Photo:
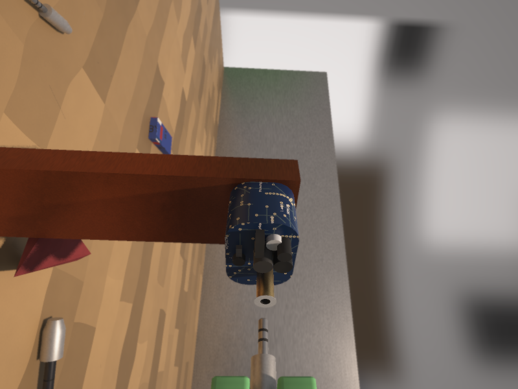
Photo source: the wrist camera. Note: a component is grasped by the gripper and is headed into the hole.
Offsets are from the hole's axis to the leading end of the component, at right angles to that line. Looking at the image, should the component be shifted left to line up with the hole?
No

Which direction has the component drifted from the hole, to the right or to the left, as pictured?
It has drifted to the left.

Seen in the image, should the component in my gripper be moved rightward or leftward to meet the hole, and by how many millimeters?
Rightward, 0.9 mm
